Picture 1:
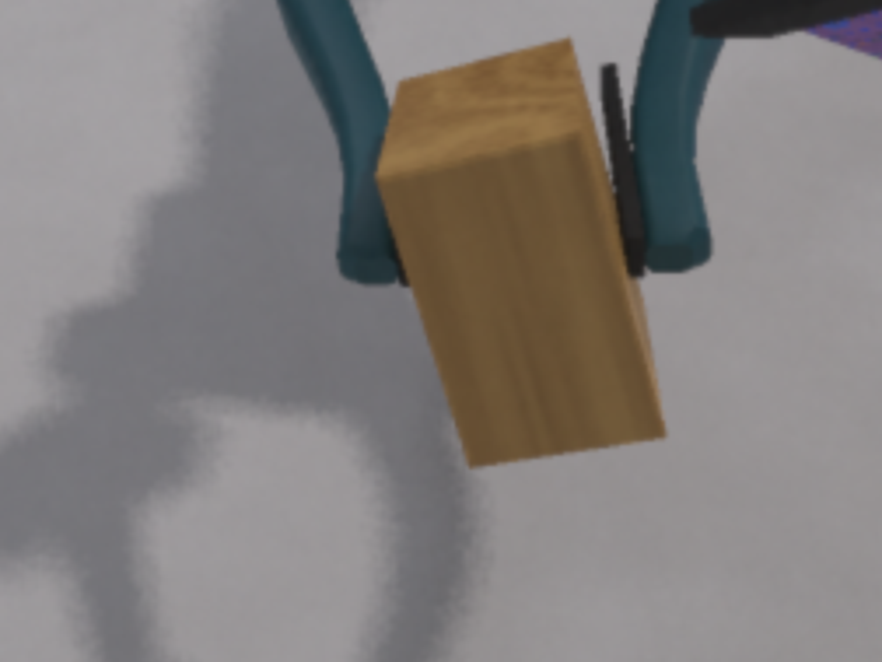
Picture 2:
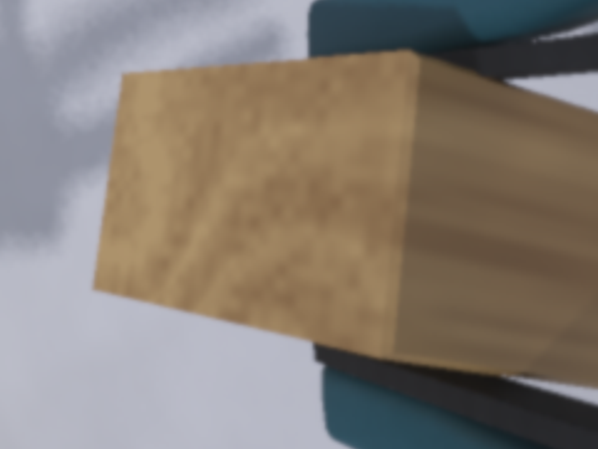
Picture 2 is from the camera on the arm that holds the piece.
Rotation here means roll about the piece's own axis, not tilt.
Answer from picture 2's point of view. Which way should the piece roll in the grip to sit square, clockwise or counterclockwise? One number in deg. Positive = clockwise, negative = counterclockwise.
-11
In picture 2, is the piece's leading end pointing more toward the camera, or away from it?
Away
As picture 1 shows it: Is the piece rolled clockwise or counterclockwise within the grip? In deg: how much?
Counterclockwise, 11 deg
